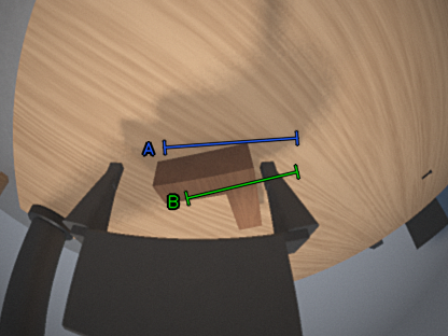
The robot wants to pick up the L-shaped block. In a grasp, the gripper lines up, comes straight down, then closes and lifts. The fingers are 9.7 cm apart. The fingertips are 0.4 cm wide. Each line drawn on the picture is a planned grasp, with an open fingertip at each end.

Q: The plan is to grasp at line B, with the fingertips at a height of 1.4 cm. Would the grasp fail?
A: No.
